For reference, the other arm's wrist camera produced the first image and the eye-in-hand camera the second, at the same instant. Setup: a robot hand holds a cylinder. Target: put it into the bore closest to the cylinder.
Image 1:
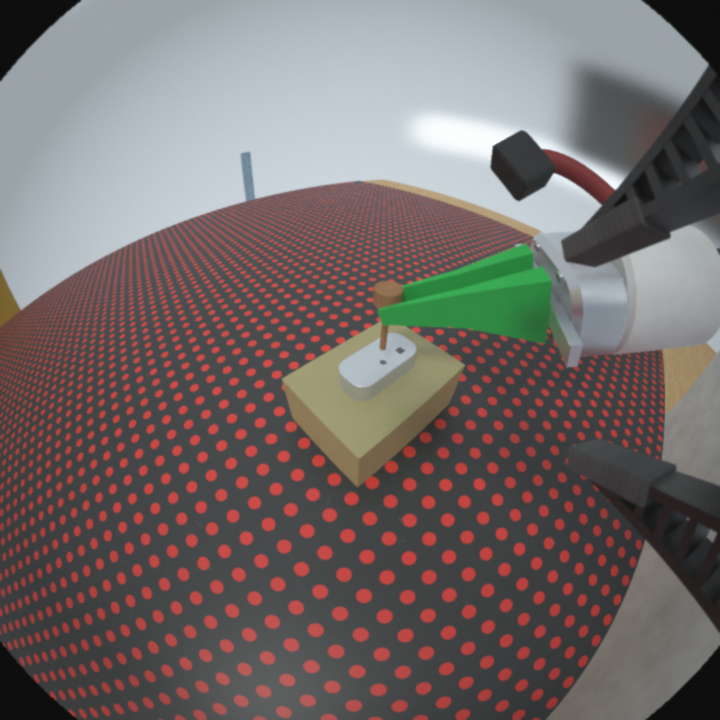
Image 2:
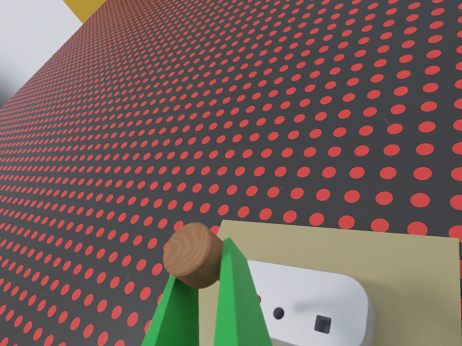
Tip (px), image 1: (382, 348)
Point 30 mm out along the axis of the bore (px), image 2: (243, 284)
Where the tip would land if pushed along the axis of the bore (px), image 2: (271, 312)
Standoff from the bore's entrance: 0.0139 m
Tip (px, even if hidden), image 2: (256, 300)
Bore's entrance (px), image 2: (278, 313)
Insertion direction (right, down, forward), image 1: [-0.03, 0.70, 0.71]
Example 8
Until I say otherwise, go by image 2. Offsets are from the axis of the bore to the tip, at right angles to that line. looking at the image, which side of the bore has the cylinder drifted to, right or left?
left
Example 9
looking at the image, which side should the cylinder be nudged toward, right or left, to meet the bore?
right
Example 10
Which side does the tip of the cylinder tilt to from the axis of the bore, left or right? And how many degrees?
Right, 1°
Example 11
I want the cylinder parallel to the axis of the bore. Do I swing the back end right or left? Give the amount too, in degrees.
Right, 1°
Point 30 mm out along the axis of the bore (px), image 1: (387, 326)
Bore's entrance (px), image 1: (383, 362)
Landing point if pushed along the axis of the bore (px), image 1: (380, 364)
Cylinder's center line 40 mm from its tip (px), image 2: (194, 253)
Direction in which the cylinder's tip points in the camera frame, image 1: [-0.02, 0.69, 0.72]
